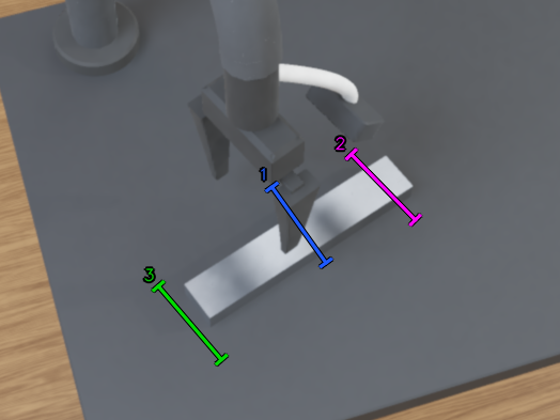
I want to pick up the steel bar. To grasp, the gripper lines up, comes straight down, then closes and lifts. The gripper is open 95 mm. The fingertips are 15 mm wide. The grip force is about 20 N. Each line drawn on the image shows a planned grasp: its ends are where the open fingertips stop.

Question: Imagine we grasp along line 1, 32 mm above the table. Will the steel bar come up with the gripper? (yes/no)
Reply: no
